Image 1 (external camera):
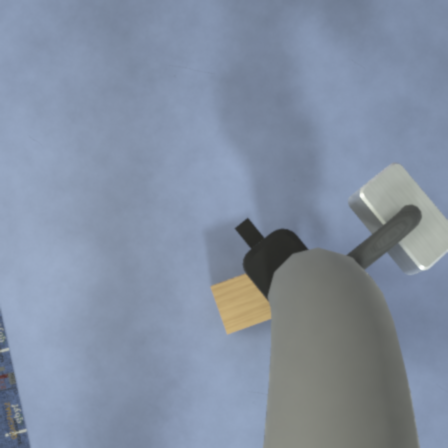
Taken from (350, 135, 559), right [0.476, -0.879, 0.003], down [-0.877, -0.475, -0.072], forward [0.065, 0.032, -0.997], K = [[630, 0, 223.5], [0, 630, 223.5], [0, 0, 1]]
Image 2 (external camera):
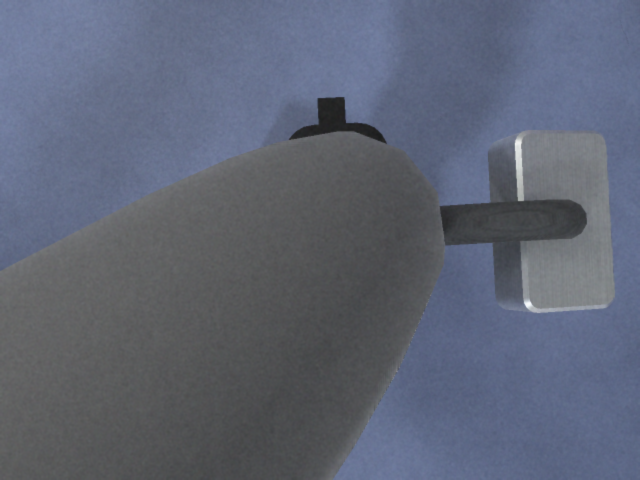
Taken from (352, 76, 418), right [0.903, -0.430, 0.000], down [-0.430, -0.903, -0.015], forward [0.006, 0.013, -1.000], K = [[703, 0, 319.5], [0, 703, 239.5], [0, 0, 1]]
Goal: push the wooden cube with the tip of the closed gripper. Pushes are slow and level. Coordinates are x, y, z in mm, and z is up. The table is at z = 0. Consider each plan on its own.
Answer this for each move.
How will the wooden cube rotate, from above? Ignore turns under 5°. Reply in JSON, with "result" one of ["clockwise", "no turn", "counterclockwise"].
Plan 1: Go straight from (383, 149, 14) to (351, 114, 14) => {"result": "clockwise"}
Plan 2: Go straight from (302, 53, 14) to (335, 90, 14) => {"result": "counterclockwise"}
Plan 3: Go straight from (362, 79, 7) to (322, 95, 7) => {"result": "clockwise"}
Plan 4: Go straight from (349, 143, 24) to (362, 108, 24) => {"result": "clockwise"}
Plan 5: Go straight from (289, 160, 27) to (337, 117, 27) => {"result": "clockwise"}
